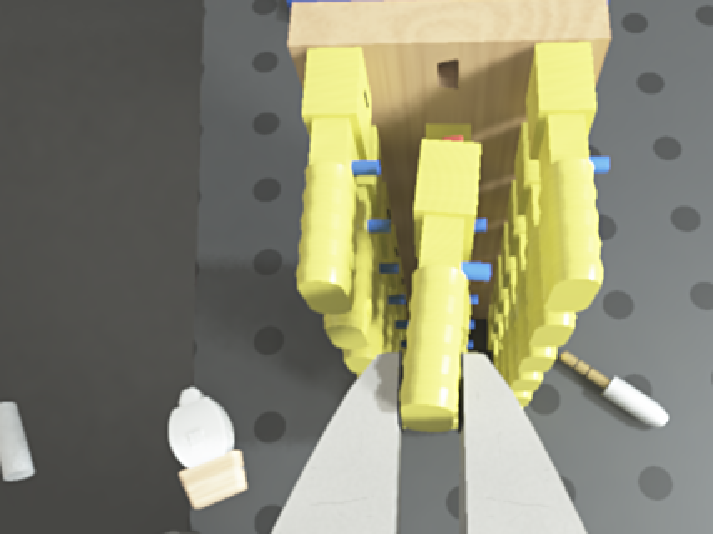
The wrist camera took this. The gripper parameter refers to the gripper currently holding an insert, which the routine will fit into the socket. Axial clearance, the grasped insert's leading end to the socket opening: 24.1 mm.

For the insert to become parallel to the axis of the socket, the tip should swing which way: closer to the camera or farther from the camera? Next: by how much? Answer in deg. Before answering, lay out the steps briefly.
If it were straight, the insert would be seen about 52° from end-on
It's seen about 46° from end-on
Its back end leans 52 - 46 = 6° closer to the camera, so its tip points farther from the camera
Answer: 6° closer

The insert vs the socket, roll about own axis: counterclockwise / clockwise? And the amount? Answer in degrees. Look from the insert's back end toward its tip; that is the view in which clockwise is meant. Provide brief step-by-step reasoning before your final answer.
Across its tip, its midline runs from [441, 147] to [461, 149]
Matched to the socket, that would run from [441, 148] to [461, 149]
So it's rolled about 2° clockwise
Answer: 2° clockwise

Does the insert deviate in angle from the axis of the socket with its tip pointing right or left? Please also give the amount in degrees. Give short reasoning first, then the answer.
Tip at [451, 148]
50 mm back along its center line: [435, 326]
If it were straight, that would be at [452, 336]
The difference has a component of 16.4 px left
At about 4.52 px/mm, that's 16.4 / 4.52 = 3.6 mm
Its back end leans asin(3.6 / 50) = 4° that way, so its tip points right
Answer: 4° right
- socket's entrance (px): [447, 74]
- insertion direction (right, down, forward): [0.01, -0.96, 0.28]
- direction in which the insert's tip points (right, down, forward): [0.08, -0.92, 0.37]
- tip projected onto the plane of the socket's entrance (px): [451, 71]
